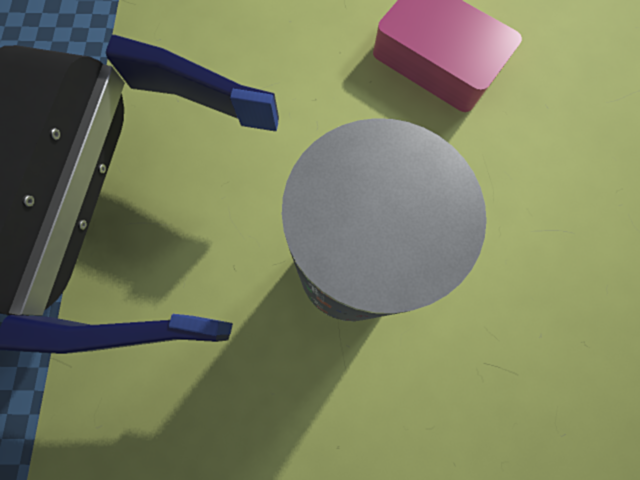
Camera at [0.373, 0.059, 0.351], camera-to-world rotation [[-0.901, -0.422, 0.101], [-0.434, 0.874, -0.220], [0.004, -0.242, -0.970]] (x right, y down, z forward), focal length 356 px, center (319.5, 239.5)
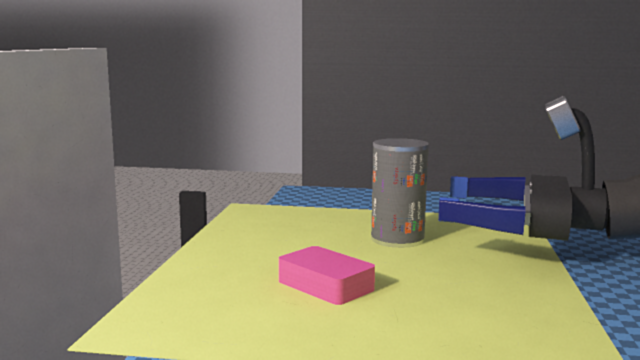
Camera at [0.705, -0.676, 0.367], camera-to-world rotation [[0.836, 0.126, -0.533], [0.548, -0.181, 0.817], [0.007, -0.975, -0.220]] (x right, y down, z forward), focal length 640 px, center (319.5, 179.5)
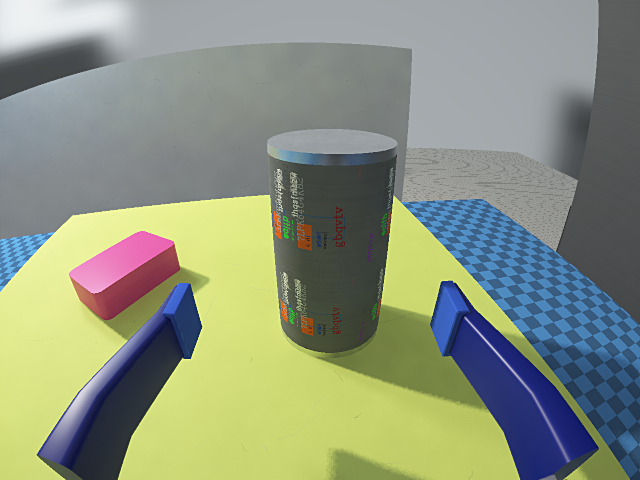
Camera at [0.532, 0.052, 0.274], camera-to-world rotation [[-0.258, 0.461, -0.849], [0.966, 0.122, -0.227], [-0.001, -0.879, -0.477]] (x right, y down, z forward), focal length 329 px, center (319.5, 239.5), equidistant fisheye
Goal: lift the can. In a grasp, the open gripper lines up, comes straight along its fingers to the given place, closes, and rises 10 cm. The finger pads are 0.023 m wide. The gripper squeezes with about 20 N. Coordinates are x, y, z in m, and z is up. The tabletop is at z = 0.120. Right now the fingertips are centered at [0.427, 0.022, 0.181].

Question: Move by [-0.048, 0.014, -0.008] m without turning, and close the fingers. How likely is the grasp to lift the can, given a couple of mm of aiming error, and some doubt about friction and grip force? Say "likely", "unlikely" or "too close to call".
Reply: too close to call

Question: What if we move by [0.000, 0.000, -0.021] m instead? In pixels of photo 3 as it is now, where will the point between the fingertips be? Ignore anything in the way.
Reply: [316, 341]

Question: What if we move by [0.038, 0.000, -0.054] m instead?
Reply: [295, 441]

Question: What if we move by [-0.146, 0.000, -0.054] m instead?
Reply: [360, 250]

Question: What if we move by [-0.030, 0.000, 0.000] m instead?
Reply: [331, 271]
